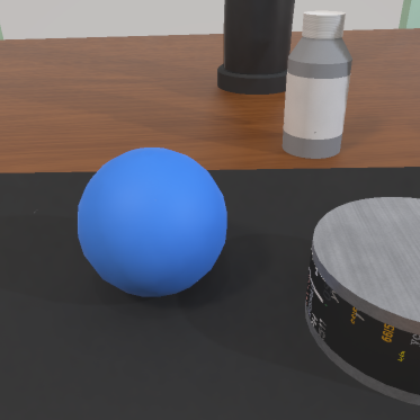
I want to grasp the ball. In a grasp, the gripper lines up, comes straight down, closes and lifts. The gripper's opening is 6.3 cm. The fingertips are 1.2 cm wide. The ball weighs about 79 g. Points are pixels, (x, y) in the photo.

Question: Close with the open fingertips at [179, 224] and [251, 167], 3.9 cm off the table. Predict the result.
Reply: A finger hits the ball on the way in.
